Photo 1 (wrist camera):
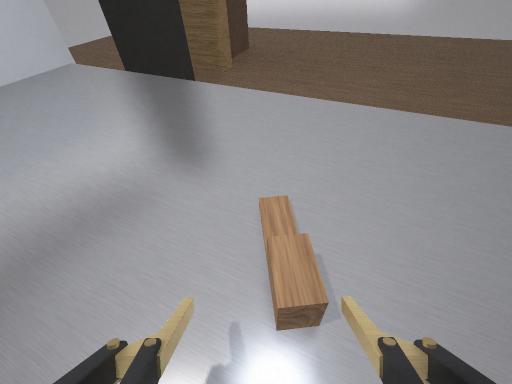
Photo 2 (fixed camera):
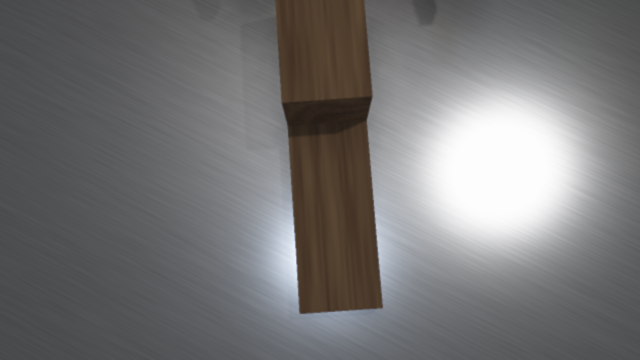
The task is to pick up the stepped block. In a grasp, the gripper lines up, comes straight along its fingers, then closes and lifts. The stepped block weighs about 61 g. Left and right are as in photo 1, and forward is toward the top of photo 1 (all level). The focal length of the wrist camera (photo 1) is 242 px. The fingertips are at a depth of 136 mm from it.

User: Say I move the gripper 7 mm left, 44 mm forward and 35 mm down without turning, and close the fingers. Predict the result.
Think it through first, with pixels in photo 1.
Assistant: Open fingertips: (205, 266) and (309, 264)
Their height above the table: 23 mm
Way in: a finger hits the stepped block at (325, 292).
Answer: A finger hits the stepped block on the way in.

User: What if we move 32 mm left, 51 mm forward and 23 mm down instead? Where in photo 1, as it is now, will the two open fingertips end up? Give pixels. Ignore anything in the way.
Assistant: (171, 250) and (276, 248)

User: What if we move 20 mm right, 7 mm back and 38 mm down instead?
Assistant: (235, 338) and (364, 338)

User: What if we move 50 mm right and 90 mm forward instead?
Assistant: (274, 192) and (375, 189)

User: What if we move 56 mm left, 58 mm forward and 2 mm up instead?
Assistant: (132, 224) and (244, 222)

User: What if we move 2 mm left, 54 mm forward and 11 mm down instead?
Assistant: (207, 238) and (317, 236)

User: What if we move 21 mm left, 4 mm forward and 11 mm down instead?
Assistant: (165, 306) and (301, 305)

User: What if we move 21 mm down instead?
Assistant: (200, 318) and (333, 317)

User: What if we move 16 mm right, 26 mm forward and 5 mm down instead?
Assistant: (226, 267) and (354, 265)
